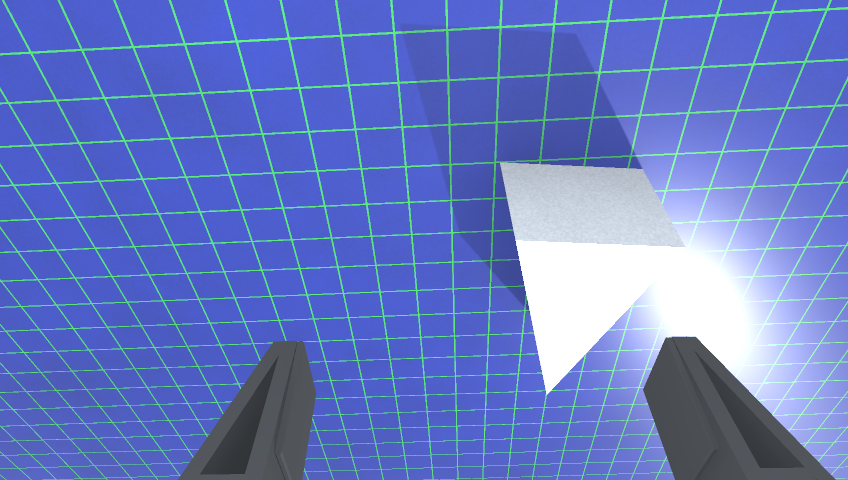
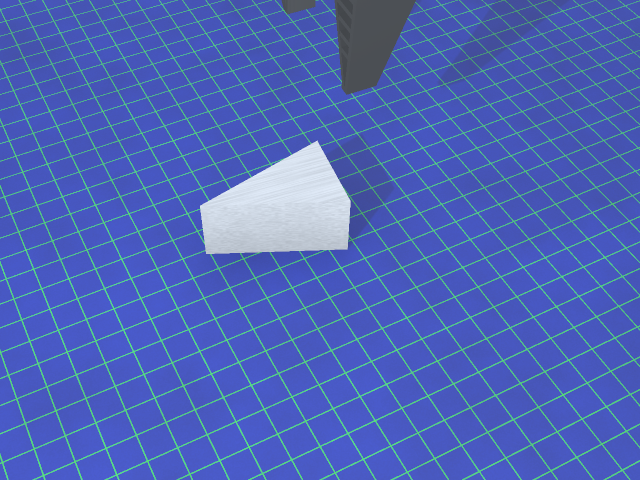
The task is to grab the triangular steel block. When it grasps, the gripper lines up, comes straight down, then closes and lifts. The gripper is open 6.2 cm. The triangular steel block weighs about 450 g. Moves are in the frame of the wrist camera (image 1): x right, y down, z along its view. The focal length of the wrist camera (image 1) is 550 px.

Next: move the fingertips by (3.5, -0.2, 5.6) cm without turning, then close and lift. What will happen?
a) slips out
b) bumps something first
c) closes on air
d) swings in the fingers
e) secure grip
c

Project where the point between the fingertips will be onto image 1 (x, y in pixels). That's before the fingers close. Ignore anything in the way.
(584, 314)

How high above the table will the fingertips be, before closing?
4.1 cm

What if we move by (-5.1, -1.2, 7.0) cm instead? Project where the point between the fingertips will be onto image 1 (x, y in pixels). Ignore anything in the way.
(291, 275)
